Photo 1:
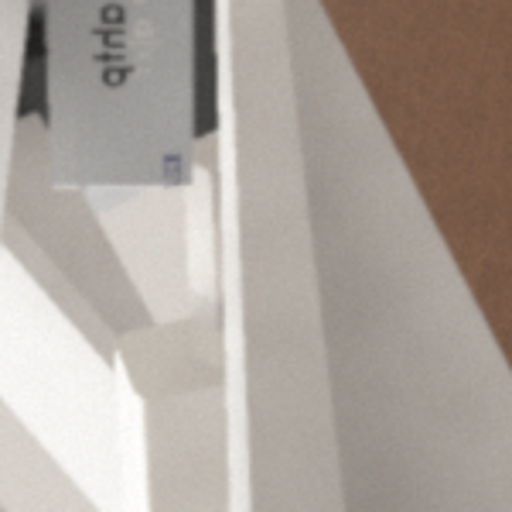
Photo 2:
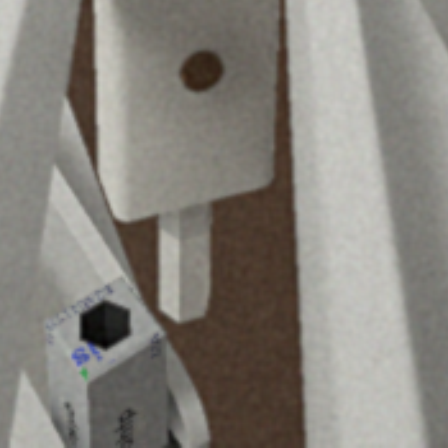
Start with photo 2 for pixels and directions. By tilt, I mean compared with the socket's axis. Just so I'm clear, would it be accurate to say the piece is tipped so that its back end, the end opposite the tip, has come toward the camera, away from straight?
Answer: No

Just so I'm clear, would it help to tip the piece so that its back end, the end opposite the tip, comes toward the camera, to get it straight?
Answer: Yes

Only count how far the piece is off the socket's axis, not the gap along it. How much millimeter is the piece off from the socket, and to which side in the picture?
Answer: 7.9 mm to the right

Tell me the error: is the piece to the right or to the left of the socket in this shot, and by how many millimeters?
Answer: To the right, 7.9 millimeters

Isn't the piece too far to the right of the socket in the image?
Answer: Yes

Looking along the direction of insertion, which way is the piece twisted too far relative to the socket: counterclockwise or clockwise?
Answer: clockwise
